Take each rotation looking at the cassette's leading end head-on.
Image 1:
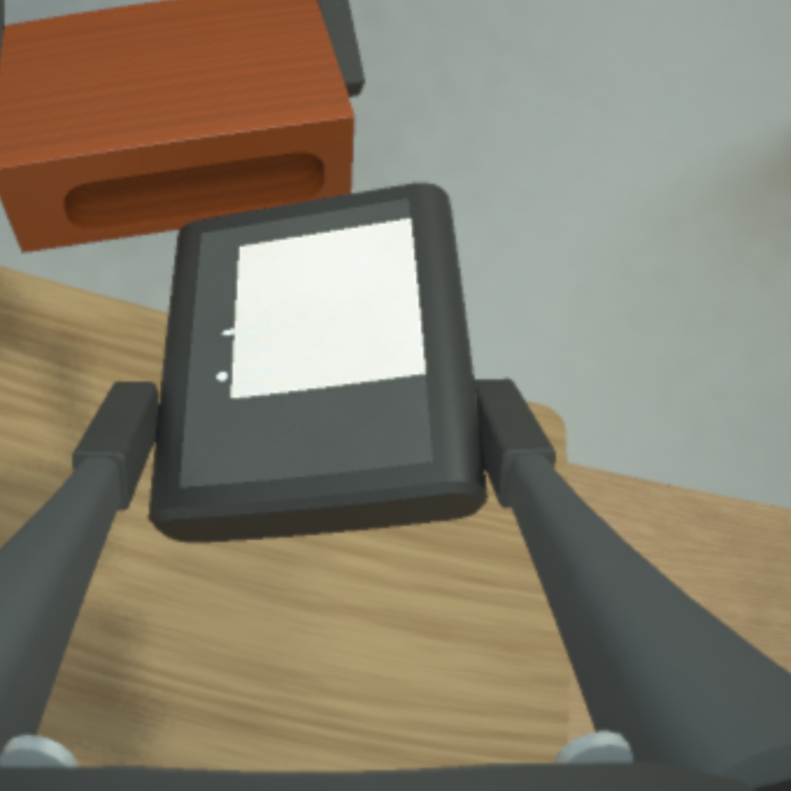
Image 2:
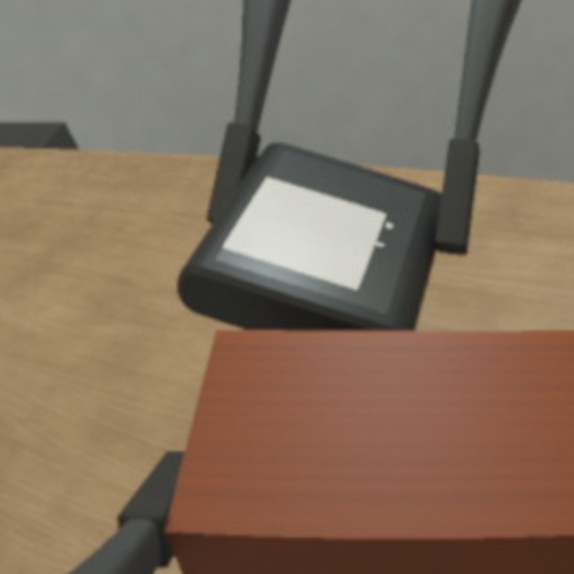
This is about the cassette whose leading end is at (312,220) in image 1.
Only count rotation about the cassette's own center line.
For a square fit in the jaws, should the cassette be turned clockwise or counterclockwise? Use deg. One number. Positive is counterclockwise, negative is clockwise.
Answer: 14
